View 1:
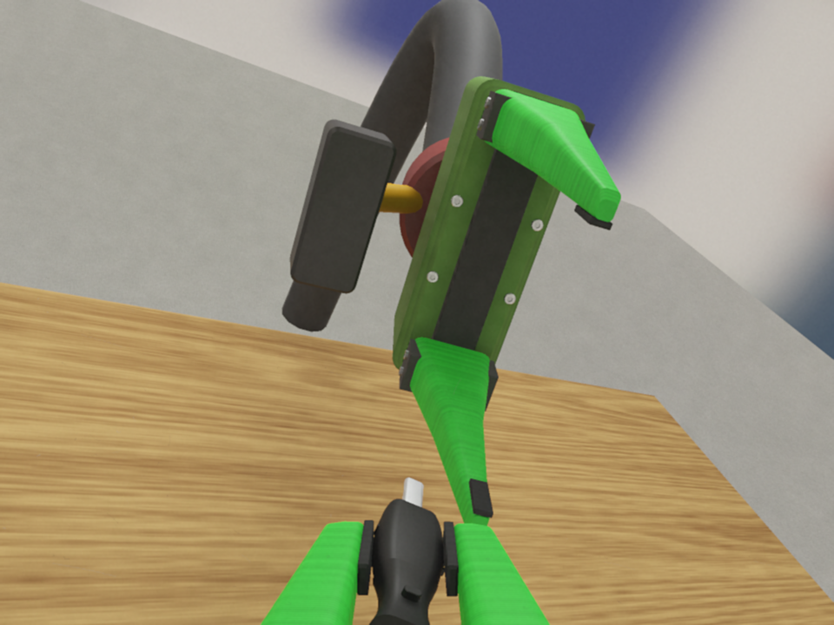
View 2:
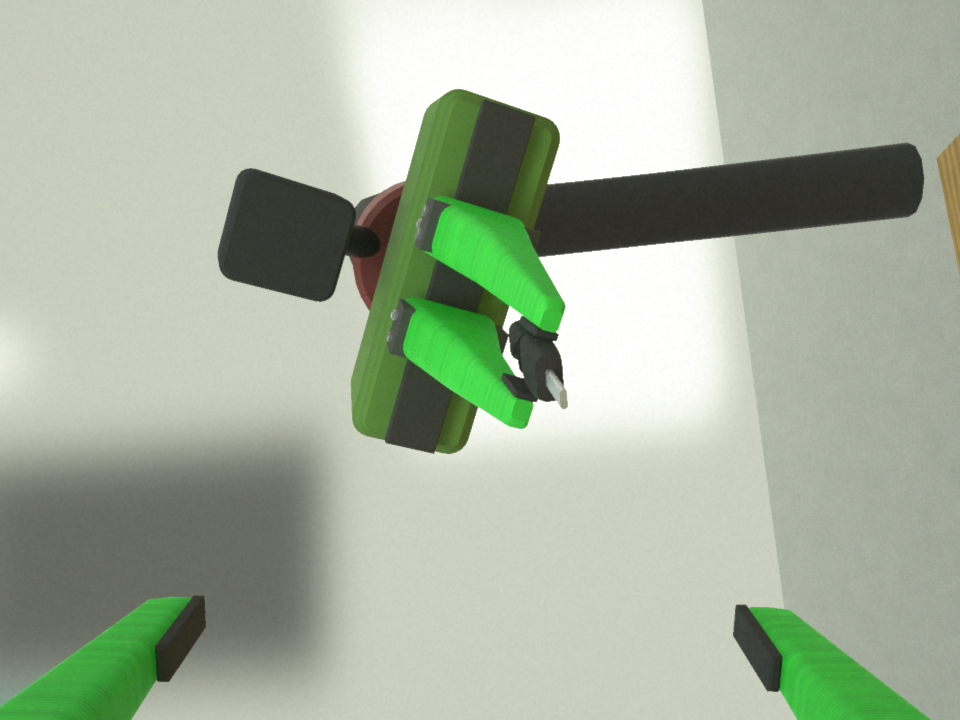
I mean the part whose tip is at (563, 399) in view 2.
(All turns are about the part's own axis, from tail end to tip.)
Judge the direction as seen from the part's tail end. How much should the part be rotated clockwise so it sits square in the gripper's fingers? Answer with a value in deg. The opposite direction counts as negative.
-23
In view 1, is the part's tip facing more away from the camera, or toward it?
Away
